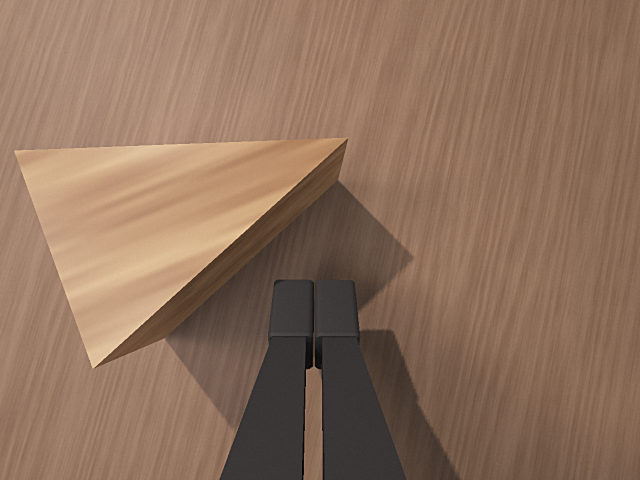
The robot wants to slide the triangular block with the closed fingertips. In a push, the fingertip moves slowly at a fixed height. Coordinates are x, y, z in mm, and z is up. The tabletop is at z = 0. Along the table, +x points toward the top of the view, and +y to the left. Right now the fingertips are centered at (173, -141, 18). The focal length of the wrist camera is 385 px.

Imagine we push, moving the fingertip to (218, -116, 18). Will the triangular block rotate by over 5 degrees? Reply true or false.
true

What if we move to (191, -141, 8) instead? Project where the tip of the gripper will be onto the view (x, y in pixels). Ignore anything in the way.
(314, 230)

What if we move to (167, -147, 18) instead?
(339, 322)

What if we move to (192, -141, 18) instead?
(314, 222)

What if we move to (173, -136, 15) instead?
(297, 296)

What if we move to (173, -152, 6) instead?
(352, 295)

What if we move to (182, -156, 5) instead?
(365, 264)
